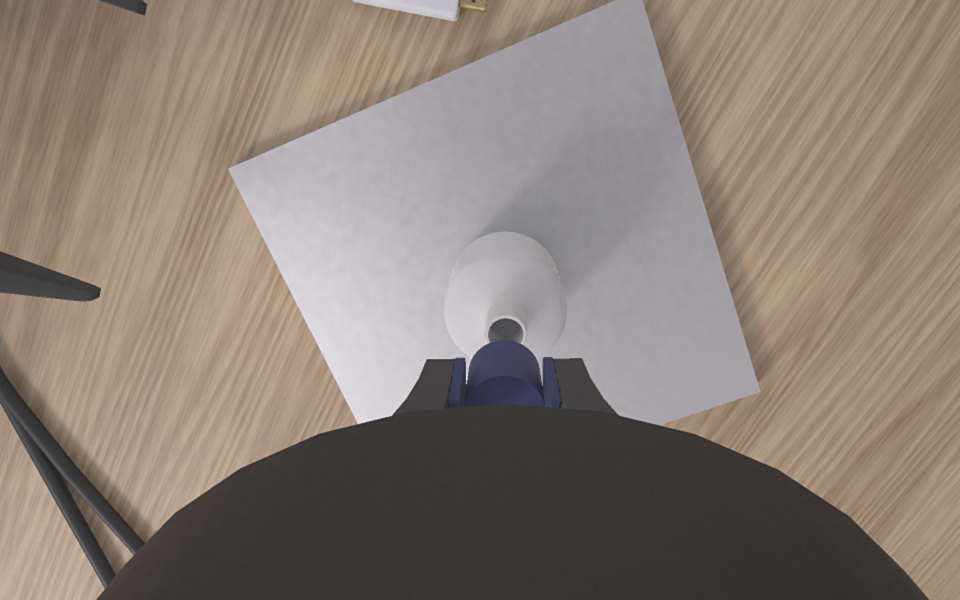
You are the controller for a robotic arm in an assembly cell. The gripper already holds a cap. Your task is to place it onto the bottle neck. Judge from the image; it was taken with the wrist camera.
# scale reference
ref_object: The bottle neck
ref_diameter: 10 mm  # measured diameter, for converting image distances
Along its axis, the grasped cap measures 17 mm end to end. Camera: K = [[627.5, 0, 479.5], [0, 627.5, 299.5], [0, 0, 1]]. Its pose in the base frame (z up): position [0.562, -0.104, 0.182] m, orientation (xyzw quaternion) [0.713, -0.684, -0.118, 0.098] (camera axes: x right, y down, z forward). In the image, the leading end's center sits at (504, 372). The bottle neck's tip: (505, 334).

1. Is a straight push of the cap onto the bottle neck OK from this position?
Yes. It's lined up and straight, so slide it straight on.
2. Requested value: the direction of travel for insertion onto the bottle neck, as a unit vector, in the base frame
[0.00, 0.00, -1.00]
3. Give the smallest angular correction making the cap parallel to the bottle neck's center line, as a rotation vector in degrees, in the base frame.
[0, 0, 0]
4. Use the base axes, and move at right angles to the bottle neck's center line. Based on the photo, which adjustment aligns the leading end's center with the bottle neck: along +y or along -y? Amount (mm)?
-y, 0.4 mm
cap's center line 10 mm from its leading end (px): (504, 395)
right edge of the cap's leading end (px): (539, 372)
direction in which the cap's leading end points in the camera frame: [0.03, -0.30, 0.95]
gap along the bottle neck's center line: 21.4 mm
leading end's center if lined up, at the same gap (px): (506, 373)
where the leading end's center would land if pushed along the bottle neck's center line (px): (503, 334)
